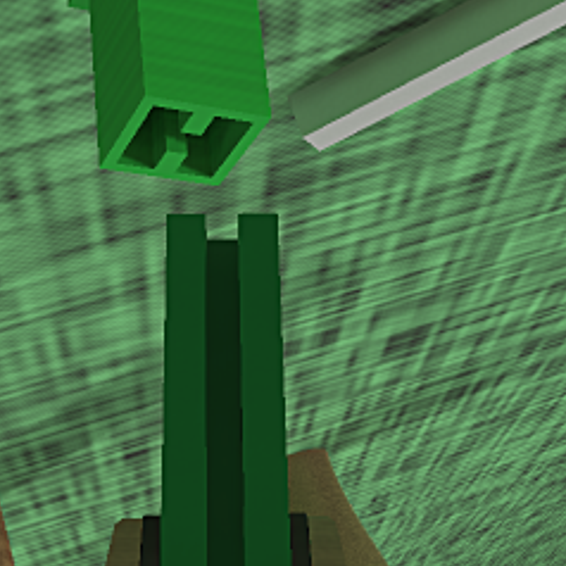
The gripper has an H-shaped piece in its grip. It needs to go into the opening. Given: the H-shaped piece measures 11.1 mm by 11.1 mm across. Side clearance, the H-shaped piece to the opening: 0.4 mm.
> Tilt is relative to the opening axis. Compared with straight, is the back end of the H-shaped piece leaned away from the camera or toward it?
Toward the camera
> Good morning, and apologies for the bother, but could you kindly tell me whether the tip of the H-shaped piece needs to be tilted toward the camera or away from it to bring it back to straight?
Toward
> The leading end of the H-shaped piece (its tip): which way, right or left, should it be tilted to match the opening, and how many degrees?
Left, 4°
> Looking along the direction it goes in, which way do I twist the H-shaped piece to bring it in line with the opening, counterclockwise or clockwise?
Twist it 23° clockwise.
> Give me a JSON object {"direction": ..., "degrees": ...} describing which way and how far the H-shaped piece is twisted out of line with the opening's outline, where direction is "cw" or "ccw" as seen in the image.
{"direction": "ccw", "degrees": 23}
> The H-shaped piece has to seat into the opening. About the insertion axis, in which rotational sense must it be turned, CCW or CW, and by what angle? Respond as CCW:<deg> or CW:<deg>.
CW:23
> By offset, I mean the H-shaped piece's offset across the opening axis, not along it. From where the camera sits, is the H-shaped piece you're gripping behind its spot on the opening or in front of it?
In front
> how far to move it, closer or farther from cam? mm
farther, 6 mm
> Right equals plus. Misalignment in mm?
3 mm
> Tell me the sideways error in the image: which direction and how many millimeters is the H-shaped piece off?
Right, 3 mm
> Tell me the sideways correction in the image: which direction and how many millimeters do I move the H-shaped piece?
Left, 3 mm
